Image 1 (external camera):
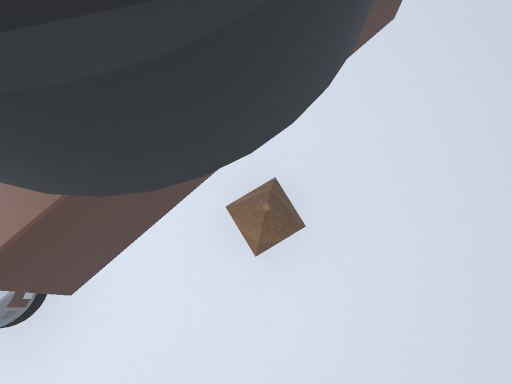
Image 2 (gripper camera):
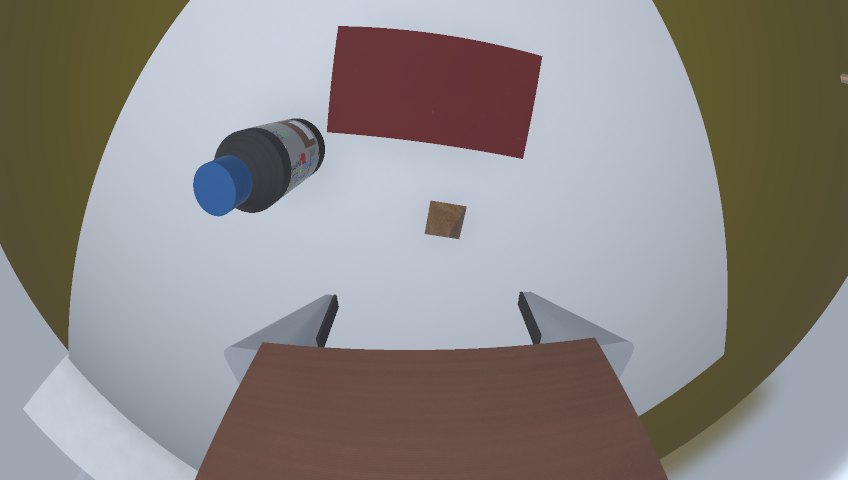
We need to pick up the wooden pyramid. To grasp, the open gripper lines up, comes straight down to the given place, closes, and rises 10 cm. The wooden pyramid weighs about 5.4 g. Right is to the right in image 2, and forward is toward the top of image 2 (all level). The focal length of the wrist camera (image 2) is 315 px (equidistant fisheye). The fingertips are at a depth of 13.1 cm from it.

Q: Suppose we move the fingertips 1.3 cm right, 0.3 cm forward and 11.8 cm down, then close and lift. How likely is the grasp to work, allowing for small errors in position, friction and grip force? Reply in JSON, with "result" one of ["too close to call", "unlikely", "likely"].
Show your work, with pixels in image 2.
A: Open fingertips: (391, 204) and (494, 202)
Their height above the table: 1.7 cm
Way in: clear.
Between the pads: nothing. They close 1.0 cm to the side of it.
Answer: {"result": "unlikely"}

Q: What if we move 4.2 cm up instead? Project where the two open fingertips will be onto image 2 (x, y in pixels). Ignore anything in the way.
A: (310, 374) and (547, 371)

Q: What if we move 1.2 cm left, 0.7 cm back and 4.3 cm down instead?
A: (336, 264) and (475, 262)
